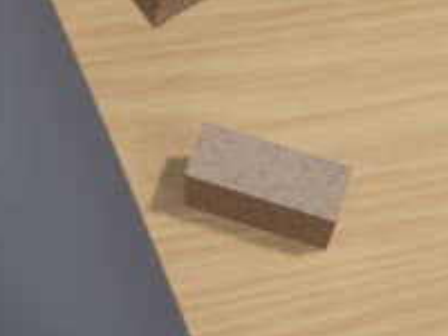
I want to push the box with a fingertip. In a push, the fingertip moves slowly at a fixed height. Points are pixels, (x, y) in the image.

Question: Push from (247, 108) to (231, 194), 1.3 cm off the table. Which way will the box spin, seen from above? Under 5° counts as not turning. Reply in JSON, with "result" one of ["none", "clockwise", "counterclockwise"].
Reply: {"result": "counterclockwise"}
